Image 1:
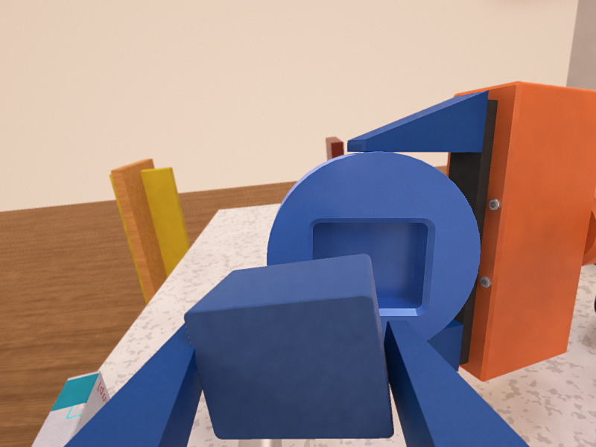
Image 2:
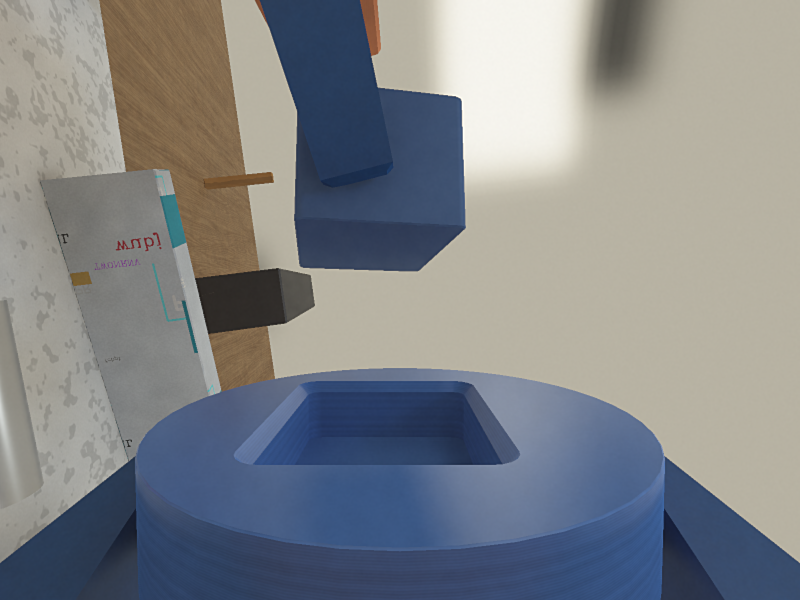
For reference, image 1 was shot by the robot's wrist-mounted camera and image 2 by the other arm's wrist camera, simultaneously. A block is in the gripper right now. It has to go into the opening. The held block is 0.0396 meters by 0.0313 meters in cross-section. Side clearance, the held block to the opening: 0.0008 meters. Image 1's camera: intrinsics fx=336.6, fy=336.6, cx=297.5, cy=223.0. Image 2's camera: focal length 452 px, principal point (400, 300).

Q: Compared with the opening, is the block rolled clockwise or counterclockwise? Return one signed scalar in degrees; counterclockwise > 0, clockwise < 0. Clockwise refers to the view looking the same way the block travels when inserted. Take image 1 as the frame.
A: 11

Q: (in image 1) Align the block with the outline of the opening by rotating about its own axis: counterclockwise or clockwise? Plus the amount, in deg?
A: 11° clockwise

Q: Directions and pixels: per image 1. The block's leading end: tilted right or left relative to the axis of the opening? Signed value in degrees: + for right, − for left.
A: 11

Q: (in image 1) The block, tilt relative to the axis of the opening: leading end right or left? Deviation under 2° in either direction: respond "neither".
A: Right

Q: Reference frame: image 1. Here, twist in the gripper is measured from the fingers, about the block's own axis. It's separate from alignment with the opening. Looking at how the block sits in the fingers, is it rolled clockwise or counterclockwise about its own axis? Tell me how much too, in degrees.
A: 11° counterclockwise

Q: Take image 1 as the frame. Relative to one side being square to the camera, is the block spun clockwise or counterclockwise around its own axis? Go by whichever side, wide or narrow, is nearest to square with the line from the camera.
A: Counterclockwise

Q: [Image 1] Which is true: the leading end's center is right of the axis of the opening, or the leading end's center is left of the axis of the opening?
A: Left

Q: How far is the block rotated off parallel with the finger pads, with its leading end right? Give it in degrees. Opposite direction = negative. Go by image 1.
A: 11
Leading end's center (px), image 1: (306, 314)
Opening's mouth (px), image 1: (369, 268)
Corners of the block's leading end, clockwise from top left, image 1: (229, 270), (369, 252), (387, 361), (252, 368)
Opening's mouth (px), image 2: (382, 410)
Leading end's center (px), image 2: (370, 251)
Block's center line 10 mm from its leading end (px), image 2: (370, 207)
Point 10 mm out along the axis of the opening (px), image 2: (382, 352)
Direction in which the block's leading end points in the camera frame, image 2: [0.01, 0.99, -0.15]
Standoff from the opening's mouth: 28.6 mm
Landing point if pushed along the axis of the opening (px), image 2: (370, 379)
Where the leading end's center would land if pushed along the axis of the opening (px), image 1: (304, 278)
